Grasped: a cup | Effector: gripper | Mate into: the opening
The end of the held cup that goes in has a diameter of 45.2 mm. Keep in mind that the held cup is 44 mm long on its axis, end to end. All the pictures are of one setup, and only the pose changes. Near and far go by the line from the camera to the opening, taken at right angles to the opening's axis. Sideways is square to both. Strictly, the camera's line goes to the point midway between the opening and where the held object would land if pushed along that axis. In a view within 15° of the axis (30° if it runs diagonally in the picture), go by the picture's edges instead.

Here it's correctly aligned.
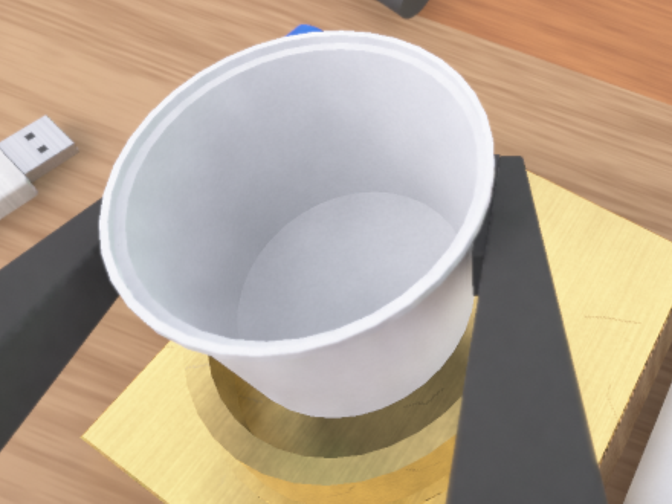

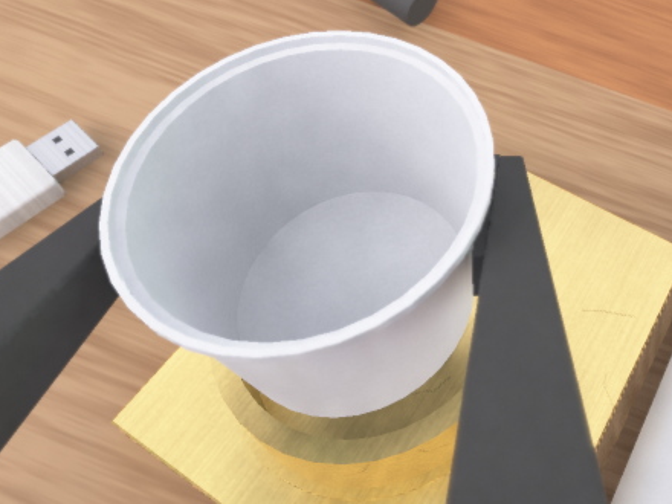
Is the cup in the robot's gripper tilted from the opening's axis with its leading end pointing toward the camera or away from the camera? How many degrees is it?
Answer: 0°
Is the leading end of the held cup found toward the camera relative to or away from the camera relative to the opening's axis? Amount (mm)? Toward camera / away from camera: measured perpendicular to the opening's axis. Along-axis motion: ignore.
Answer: 4.4 mm toward
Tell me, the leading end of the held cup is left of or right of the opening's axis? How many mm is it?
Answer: 2.5 mm left

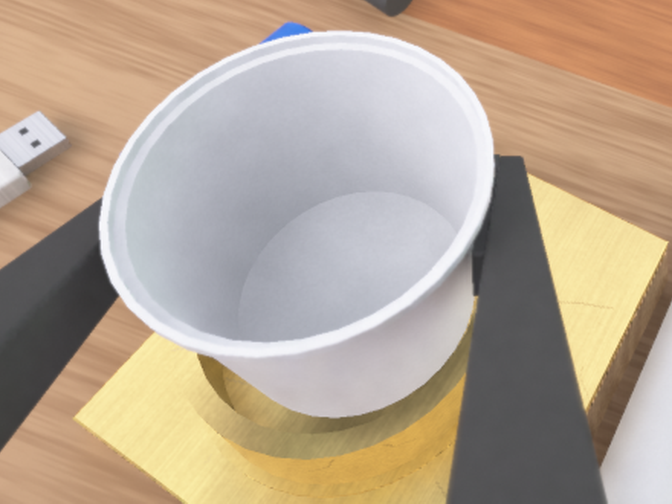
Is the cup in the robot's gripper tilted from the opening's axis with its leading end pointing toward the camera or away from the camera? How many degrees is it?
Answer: 0°
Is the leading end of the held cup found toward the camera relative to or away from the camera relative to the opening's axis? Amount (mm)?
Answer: 6.9 mm toward
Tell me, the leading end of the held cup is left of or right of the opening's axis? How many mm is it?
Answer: 2.3 mm right

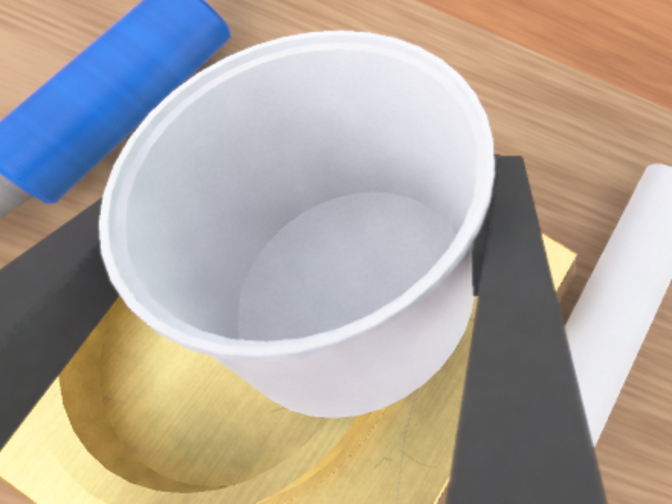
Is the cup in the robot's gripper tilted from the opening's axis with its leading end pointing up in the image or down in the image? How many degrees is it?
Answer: 15° down
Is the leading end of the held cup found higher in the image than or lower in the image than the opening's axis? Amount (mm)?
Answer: 5.5 mm higher
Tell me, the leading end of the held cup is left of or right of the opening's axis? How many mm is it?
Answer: 25.9 mm right
